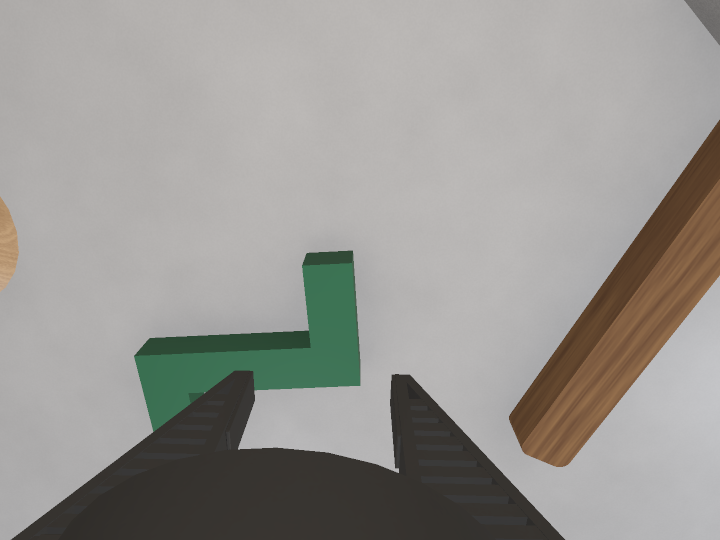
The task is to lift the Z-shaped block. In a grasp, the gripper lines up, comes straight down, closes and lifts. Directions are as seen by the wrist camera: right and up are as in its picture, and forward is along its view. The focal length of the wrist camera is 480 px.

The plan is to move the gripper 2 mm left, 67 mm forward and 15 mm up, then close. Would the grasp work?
Yes

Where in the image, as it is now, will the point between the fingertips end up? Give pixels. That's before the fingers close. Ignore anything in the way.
[330, 316]

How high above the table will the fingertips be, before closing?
7 mm
